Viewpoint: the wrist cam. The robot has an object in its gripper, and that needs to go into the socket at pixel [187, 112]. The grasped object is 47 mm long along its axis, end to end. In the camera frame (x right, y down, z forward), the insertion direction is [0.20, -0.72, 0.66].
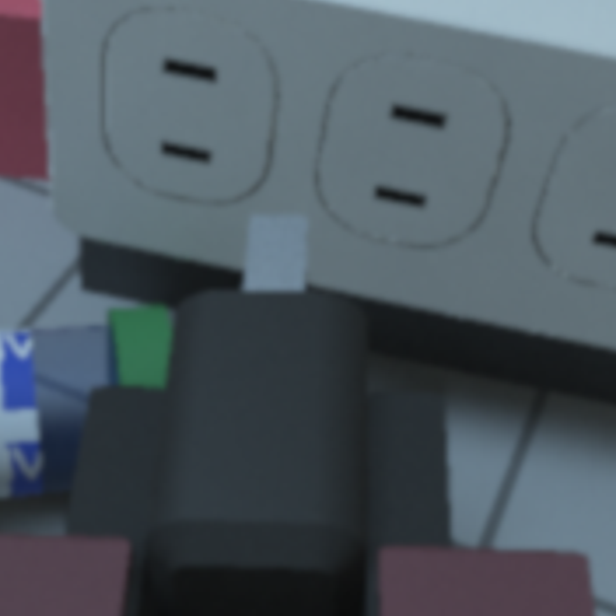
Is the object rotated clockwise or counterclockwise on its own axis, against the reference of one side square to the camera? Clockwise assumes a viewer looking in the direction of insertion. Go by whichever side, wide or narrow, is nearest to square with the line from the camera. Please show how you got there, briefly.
Across its tip, its midline runs from (252, 258) to (308, 259)
Square to the camera, that would run from (252, 257) to (308, 261)
So it's rolled about 4° counterclockwise
Answer: counterclockwise
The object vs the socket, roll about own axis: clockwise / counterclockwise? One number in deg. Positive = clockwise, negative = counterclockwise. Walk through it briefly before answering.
Across its tip, its midline runs from (252, 258) to (308, 259)
Matched to the socket, that would run from (252, 256) to (307, 262)
So it's rolled about 7° counterclockwise
Answer: -7
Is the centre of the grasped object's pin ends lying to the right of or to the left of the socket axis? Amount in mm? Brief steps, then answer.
Tip at (280, 259), socket at (187, 112)
Gap along the axis ≈ 26.8 mm
Pushed straight in, it lands at (320, 126)
Its miss has a component of 129.3 px right
Scale that way ≈ 7.73 px/mm
Offset = 129.3 / 7.73 = 16.7 mm
Answer: 16.7 mm right
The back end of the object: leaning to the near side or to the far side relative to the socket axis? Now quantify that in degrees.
3° to the far side
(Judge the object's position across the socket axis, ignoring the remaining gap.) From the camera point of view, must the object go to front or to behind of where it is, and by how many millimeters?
To behind, 5.6 mm
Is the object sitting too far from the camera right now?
No
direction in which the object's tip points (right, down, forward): [0.05, -0.80, 0.60]
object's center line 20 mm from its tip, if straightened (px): (242, 383)
